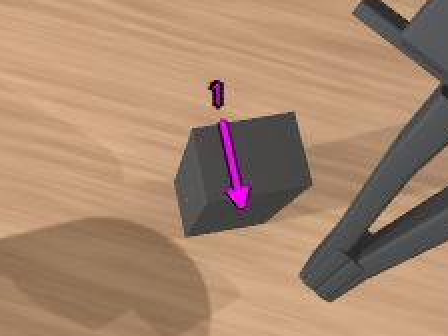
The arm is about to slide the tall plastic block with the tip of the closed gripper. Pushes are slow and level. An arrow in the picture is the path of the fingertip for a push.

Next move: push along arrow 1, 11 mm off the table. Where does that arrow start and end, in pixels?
From (222, 123) to (241, 205)

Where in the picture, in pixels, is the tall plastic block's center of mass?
(232, 182)

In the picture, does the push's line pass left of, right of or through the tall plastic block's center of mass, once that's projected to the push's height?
Right of it

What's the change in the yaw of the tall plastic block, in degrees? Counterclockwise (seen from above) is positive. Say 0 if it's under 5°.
-54
